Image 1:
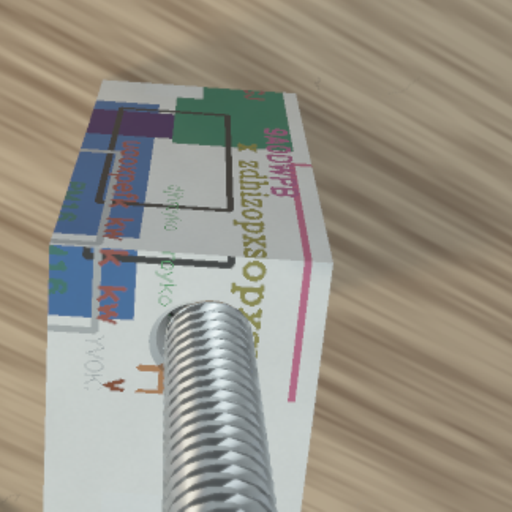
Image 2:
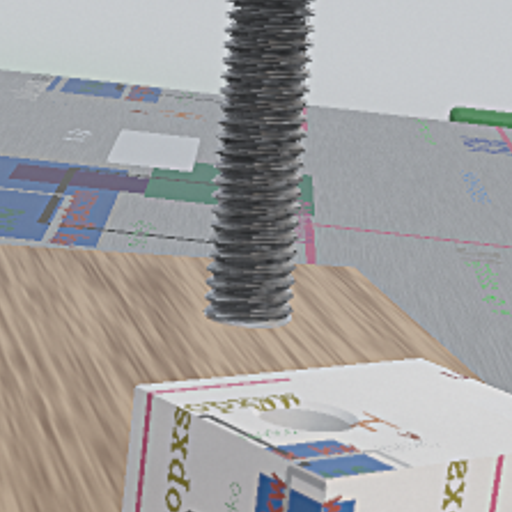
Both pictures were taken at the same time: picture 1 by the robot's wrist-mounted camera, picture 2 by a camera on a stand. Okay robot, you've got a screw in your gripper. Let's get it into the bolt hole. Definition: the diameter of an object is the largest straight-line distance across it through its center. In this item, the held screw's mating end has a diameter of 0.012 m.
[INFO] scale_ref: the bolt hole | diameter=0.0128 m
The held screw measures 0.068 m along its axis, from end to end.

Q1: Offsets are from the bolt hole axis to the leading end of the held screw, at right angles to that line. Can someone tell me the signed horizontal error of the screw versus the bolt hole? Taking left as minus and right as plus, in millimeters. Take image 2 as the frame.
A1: -9 mm
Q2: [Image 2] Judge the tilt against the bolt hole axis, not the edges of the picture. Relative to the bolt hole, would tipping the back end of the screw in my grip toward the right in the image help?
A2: Yes
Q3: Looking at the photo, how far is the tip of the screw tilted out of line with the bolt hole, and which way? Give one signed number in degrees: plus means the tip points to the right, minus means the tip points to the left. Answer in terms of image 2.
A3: 2°
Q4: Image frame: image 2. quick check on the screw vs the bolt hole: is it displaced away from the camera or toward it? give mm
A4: toward the camera, 7 mm
